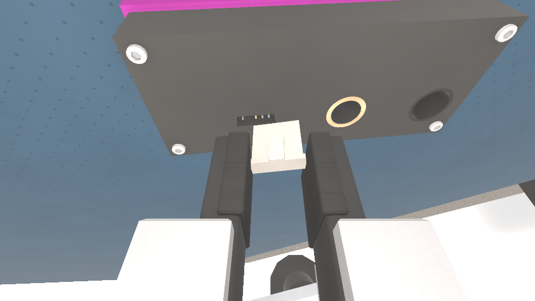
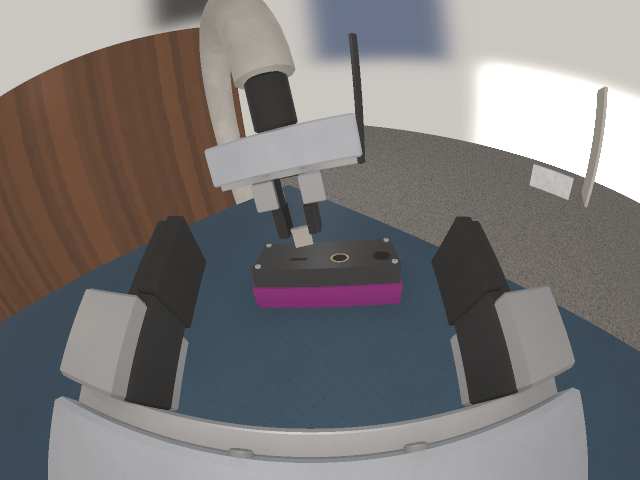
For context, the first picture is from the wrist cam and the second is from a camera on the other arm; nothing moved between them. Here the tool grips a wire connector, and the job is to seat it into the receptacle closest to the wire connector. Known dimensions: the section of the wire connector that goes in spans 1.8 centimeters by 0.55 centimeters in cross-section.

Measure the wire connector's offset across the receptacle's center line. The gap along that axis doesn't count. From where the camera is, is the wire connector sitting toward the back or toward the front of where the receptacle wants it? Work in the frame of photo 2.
back

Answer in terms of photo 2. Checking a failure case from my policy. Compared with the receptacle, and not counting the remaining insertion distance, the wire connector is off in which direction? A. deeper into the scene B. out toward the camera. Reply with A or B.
A

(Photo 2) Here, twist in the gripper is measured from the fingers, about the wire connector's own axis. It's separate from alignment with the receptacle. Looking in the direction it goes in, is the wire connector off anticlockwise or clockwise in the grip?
anticlockwise

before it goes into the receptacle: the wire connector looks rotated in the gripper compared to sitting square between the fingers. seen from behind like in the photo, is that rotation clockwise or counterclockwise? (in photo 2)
counterclockwise

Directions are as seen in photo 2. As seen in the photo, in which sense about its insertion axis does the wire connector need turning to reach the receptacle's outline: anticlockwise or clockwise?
clockwise

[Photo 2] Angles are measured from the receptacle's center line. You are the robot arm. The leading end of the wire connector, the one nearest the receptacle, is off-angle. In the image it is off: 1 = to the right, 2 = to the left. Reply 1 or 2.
1

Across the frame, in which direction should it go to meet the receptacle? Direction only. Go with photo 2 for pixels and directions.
left
